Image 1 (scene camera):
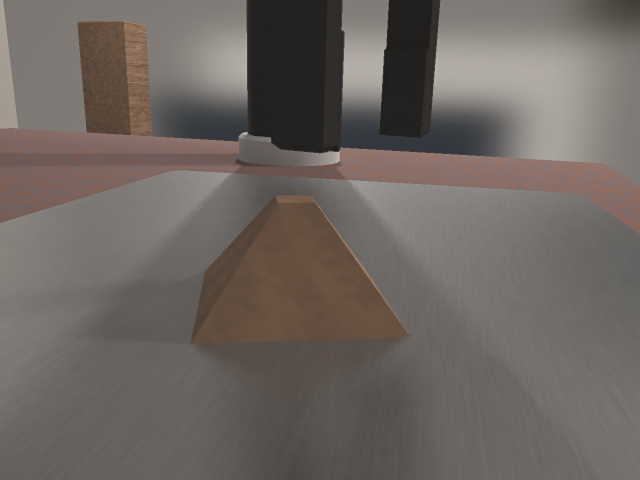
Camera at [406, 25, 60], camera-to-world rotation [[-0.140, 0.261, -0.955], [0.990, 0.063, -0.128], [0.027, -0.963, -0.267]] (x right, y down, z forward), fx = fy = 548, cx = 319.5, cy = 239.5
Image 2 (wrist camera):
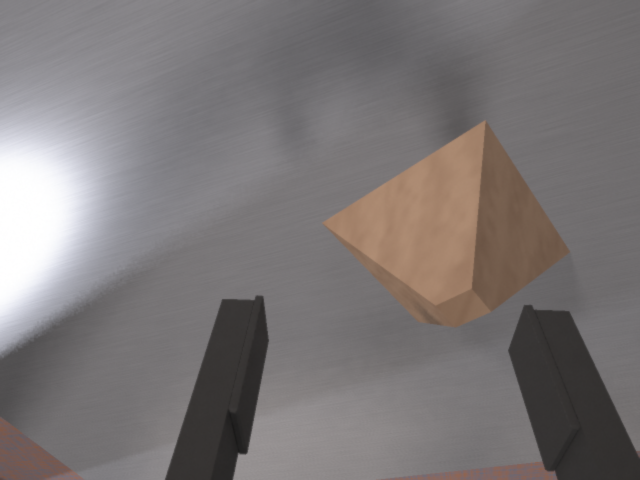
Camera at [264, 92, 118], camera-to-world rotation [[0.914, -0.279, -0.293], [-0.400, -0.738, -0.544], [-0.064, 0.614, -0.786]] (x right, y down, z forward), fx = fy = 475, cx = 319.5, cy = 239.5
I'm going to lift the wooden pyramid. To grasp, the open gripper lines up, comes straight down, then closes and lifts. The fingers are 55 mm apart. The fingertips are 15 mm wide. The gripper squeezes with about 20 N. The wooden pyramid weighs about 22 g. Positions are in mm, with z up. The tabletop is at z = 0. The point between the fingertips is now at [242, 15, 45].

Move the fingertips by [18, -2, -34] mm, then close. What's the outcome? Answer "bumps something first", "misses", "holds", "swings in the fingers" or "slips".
slips

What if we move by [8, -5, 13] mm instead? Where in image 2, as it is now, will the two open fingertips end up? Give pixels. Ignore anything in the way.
[301, 372] and [576, 384]
